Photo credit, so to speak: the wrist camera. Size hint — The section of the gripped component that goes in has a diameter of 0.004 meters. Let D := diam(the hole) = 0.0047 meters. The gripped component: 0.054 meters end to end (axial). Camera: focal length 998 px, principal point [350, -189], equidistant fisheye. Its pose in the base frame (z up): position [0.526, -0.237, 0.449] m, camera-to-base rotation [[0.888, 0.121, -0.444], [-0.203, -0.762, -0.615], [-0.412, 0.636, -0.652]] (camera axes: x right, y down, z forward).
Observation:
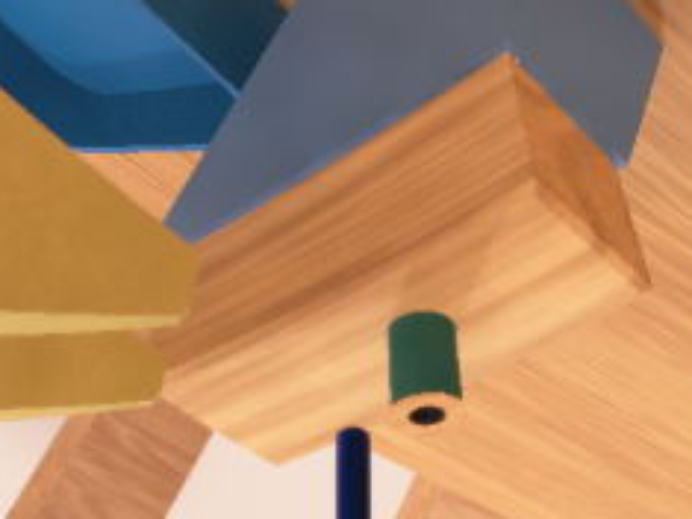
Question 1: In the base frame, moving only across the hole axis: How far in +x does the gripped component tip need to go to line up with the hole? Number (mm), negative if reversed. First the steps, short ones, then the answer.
Move right ≈ 8.9 mm, along [0.89, -0.16, -0.43]
Move away from the camera ≈ 3.2 mm, along [-0.01, -0.95, 0.33]
x: 8.9 × 0.89 + 3.2 × -0.01 = 7.9 mm
Final answer: 7.9
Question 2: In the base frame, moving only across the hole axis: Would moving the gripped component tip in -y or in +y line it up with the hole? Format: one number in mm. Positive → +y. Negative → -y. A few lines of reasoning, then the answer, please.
Move right ≈ 8.9 mm, along [0.89, -0.16, -0.43]
Move away from the camera ≈ 3.2 mm, along [-0.01, -0.95, 0.33]
y: 8.9 × -0.16 + 3.2 × -0.95 = -4.5 mm
Final answer: -4.5
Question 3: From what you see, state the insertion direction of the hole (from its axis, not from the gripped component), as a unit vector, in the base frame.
[-0.46, -0.28, -0.84]
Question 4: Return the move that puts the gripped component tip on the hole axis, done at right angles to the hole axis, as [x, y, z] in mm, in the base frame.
[7.9, -4.5, -2.8]
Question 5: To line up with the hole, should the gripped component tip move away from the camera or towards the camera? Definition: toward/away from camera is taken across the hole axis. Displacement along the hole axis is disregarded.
Away
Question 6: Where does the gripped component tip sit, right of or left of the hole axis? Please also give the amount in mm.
8.9 mm left
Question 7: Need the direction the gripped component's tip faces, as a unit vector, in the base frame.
[-0.46, -0.29, -0.84]
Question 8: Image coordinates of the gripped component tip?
[353, 432]
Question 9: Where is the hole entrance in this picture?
[427, 415]
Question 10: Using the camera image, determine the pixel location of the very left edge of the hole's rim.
[408, 416]
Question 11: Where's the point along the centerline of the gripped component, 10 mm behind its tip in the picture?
[353, 502]
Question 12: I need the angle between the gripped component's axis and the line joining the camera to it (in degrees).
57
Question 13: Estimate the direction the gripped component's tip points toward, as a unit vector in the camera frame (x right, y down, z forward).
[0.00, -0.37, 0.93]
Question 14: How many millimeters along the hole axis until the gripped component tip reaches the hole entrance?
4.1 mm
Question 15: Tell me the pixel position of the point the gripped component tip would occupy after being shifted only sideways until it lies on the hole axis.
[429, 442]
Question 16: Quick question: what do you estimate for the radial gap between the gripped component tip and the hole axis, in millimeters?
9.5
